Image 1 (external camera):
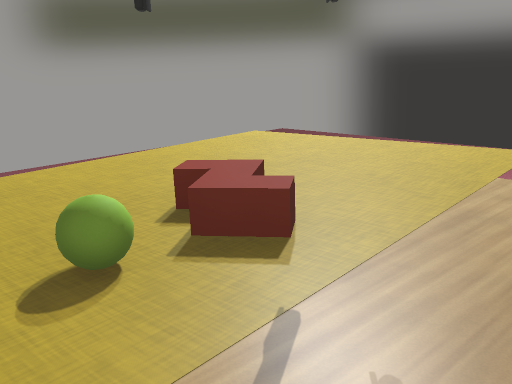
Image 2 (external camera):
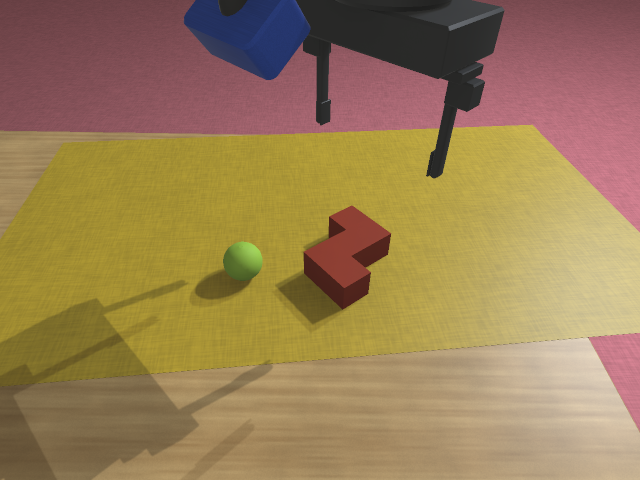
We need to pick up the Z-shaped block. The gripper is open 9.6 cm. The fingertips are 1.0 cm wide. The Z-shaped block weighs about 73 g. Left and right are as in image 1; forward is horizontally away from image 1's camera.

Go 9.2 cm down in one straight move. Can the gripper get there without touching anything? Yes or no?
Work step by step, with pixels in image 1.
Path of the gripper's tip: (236, 6) to (244, 173)
Height above the table: 11.3 cm to 2.2 cm
Nothing is in the way.
Answer: Yes
